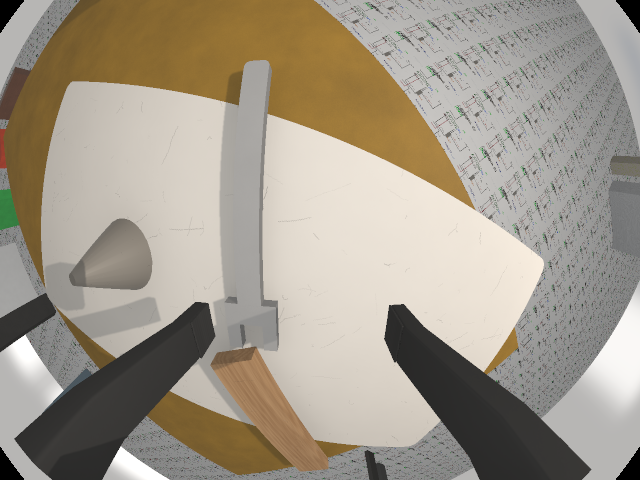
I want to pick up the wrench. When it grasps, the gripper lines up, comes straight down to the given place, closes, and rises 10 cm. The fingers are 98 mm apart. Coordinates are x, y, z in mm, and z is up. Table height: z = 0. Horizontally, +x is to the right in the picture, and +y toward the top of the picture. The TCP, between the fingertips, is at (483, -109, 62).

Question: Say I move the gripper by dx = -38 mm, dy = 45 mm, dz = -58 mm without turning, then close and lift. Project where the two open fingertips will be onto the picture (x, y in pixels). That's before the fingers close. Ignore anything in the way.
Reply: (191, 227) and (316, 225)

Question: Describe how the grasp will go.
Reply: It's held firmly, and lifts cleanly.
